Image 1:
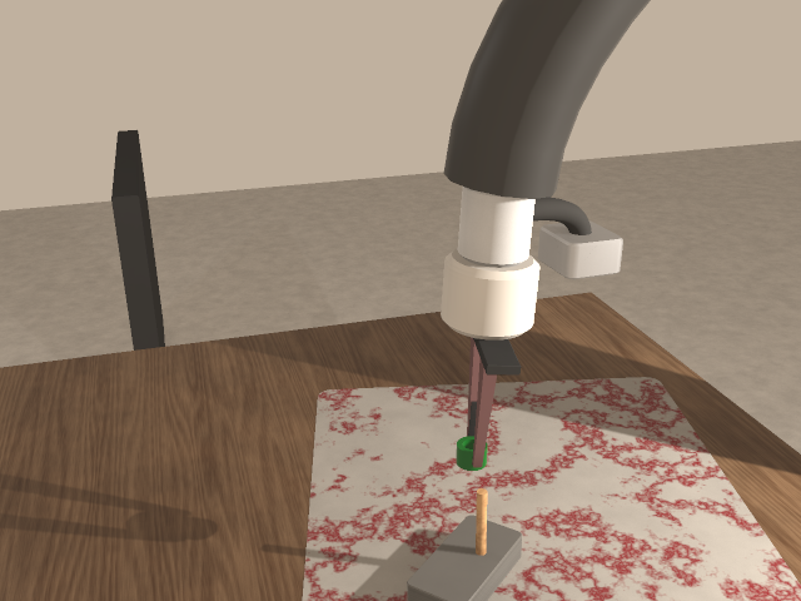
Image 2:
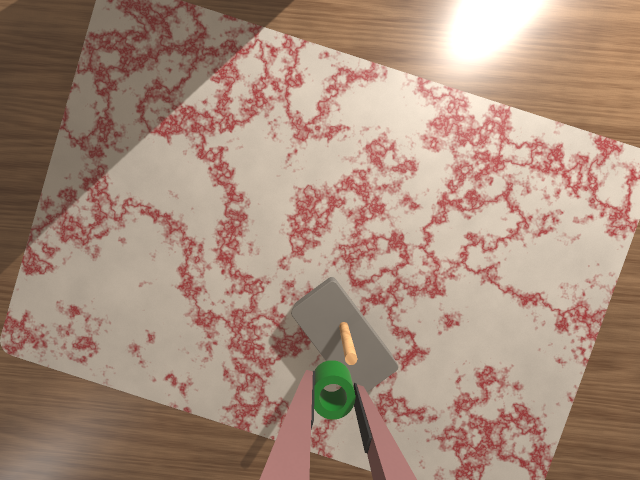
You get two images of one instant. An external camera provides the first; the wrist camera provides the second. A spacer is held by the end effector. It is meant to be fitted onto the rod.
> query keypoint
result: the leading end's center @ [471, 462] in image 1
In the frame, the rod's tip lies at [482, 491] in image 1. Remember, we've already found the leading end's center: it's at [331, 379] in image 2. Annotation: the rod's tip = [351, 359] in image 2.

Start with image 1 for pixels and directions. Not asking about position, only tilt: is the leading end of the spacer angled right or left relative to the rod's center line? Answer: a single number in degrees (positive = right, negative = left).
-1

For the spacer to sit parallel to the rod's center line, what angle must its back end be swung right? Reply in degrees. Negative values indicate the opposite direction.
-1

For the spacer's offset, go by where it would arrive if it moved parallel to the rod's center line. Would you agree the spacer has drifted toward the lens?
No

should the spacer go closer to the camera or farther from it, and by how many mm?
closer to the camera, 9.6 mm

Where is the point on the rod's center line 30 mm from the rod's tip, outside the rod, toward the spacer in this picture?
[482, 452]

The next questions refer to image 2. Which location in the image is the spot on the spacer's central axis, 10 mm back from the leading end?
[332, 391]

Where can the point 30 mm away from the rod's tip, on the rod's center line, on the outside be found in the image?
[359, 393]

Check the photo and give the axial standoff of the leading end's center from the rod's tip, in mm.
15.6

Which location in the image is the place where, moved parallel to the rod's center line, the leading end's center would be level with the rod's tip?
[330, 363]

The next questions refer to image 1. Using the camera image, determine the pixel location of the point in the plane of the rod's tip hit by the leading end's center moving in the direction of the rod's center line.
[471, 482]
